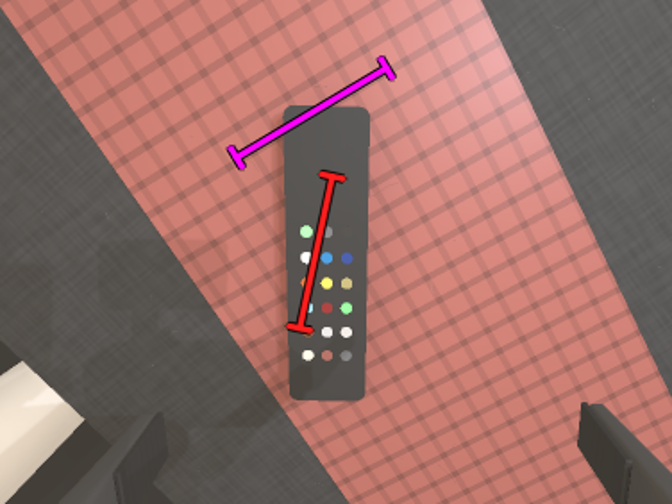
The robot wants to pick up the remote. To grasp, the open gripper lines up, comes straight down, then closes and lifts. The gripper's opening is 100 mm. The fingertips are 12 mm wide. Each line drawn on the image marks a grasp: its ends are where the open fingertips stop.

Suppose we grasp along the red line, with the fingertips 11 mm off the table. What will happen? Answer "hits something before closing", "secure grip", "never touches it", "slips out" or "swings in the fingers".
hits something before closing
